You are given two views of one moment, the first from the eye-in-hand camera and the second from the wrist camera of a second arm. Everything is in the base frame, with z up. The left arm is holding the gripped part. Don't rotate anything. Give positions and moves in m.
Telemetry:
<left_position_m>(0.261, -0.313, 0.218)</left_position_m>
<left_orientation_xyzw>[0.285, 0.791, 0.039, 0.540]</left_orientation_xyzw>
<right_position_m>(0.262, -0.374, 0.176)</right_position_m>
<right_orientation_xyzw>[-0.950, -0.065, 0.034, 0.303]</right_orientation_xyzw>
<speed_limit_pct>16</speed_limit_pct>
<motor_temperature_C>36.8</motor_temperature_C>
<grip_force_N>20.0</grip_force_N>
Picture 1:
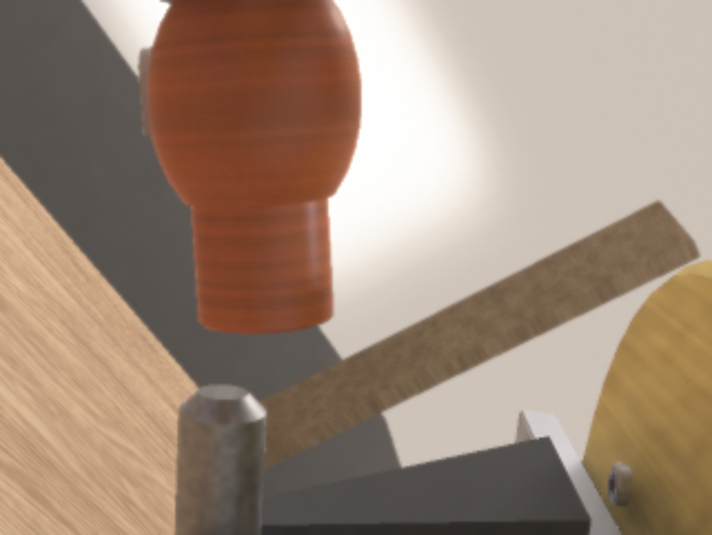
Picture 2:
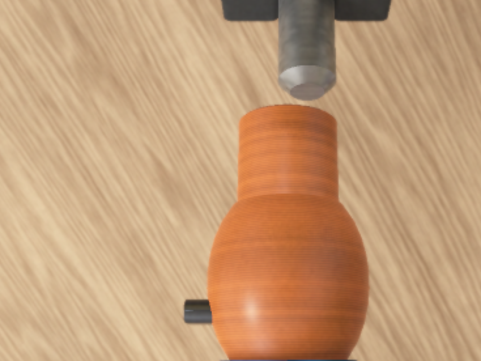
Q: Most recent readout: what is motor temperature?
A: 36.8 C
